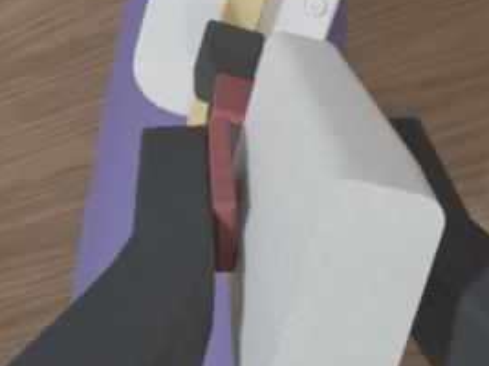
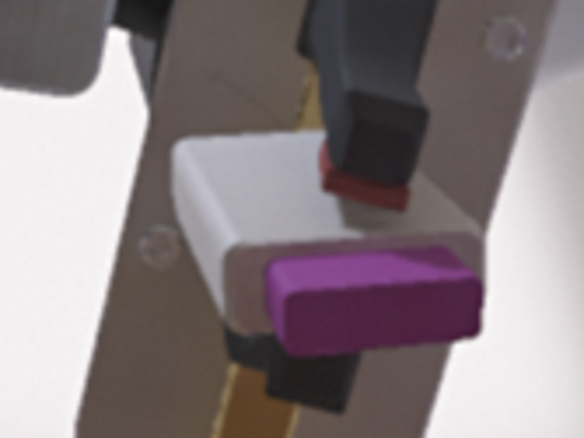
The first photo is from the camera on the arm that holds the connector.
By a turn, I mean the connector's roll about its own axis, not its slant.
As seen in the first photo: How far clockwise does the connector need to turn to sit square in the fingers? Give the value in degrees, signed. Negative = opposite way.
-16

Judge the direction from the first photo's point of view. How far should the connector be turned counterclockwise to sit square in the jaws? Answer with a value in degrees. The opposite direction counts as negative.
+16
